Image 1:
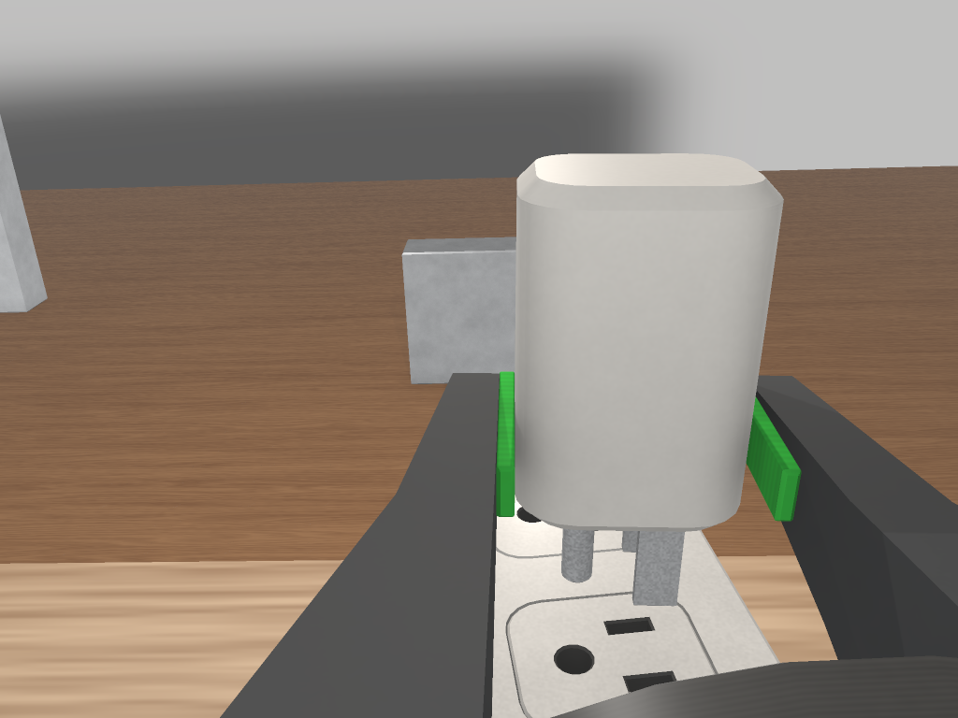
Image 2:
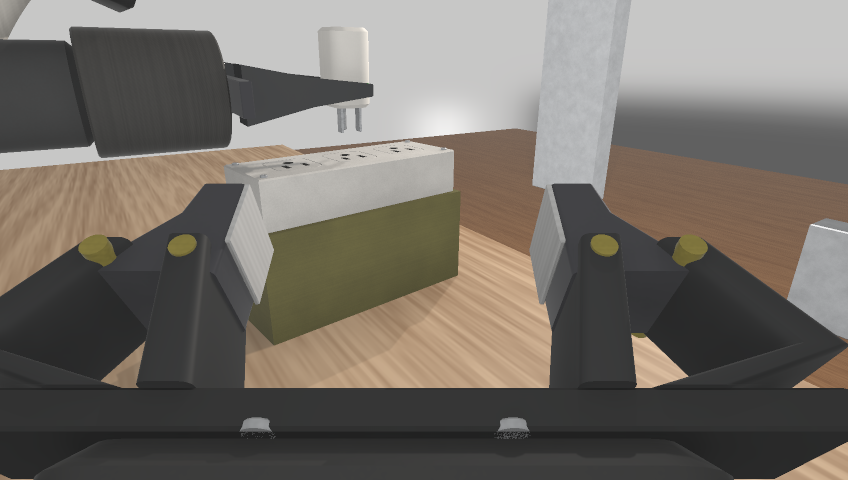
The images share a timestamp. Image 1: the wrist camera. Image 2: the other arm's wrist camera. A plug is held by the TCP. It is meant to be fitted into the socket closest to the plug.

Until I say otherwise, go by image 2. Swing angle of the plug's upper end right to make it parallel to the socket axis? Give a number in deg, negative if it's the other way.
-1

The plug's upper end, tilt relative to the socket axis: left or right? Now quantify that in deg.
right, 1°

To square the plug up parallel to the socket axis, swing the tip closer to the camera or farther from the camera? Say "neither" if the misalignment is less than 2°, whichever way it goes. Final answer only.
neither

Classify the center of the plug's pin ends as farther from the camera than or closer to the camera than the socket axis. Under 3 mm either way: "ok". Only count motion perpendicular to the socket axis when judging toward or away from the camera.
ok

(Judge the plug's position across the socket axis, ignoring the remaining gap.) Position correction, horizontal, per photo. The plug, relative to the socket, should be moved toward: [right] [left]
Right

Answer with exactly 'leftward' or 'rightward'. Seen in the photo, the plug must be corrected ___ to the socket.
rightward

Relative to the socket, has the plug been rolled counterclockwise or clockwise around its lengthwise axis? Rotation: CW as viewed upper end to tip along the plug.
clockwise
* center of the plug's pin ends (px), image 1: (614, 575)
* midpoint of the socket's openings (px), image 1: (609, 655)
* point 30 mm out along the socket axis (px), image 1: (615, 502)
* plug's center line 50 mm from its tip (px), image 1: (636, 267)
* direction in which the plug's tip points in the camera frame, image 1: [0.01, 0.91, 0.40]
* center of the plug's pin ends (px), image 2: (346, 130)
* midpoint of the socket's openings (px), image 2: (349, 156)
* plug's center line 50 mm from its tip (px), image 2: (343, 50)
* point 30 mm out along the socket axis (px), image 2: (347, 110)
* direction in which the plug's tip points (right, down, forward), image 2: [-0.02, 0.93, 0.37]
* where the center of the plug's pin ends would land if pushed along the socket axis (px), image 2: (348, 156)
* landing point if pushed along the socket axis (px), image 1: (610, 660)

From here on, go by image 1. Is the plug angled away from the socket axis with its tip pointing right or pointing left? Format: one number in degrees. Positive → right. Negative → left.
-1
